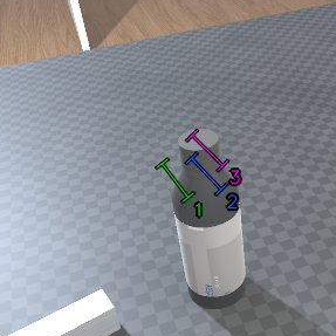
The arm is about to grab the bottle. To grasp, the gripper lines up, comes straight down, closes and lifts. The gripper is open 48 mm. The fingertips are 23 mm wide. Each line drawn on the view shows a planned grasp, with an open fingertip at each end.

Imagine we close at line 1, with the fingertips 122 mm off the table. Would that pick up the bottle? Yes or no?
No
